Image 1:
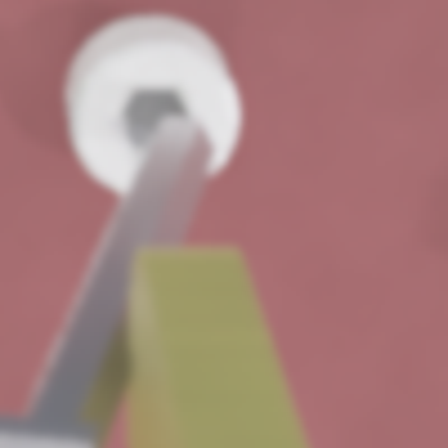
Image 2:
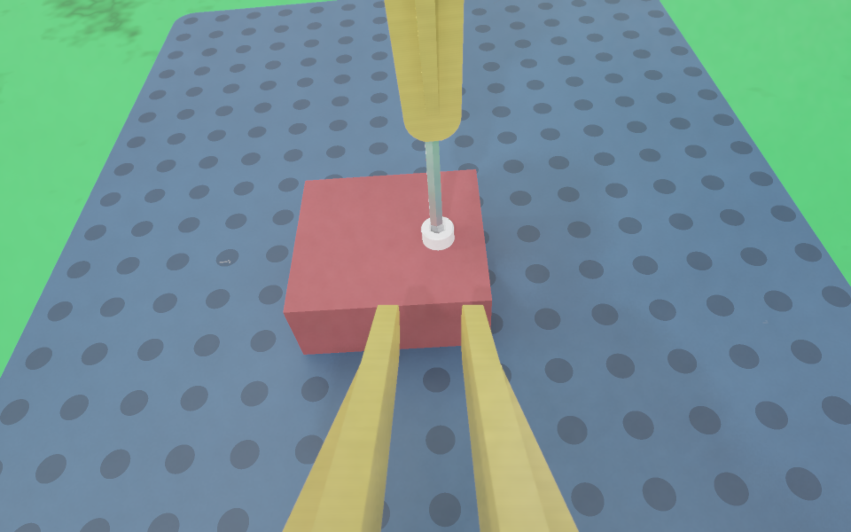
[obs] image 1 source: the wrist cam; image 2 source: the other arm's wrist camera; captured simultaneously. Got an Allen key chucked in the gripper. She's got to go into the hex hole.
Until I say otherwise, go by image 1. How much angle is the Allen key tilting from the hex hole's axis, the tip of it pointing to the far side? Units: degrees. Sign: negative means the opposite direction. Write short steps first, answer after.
Tip at (182, 145)
30 mm back along its center line: (93, 358)
If it were straight, that would be at (242, 379)
The difference has a component of 46.7 px to the near side
At about 20.15 px/mm, that's 46.7 / 20.15 = 2.3 mm
Its tail end leans asin(2.3 / 30) = 4° that way, so its tip points to the far side
Answer: 4

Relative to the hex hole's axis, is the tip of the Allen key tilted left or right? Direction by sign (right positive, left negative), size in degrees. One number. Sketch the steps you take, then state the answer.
Tip at (182, 145)
30 mm back along its center line: (93, 358)
If it were straight, that would be at (242, 379)
The difference has a component of 139.3 px left
At about 22.18 px/mm, that's 139.3 / 22.18 = 6.3 mm
Its tail end leans asin(6.3 / 30) = 12° that way, so its tip points right
Answer: 12

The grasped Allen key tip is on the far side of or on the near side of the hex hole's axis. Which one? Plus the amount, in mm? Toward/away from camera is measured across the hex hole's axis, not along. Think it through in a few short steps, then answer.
Image 1: tip at (182, 145), hex hole at (154, 122)
Image 2: tip at (436, 223), hex hole at (437, 227)
Let g be the gap along the axis, d the offset away from image 1's camera, and s the offset to the right in image 1
s ≈ 1.2 mm
In image 1 it looks 1.6 mm out along the axis: 0.35 g + 0.94 d - 0.01 s = 1.6
In image 2 it looks 1.1 mm out along the axis: 0.68 g - 0.2 d - 0.71 s = 1.1
Solving: g = 3.0 mm, d = 0.6 mm
Answer: 0.6 mm to the far side
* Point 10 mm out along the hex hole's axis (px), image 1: (169, 186)
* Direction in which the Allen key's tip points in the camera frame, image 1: [0.22, -0.29, 0.93]
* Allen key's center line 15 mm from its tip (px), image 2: (433, 176)
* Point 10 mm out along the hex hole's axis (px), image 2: (435, 202)
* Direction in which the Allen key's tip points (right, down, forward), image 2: [0.05, 0.78, 0.62]
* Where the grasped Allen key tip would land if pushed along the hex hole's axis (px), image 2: (436, 230)
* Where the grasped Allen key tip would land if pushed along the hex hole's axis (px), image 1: (177, 126)
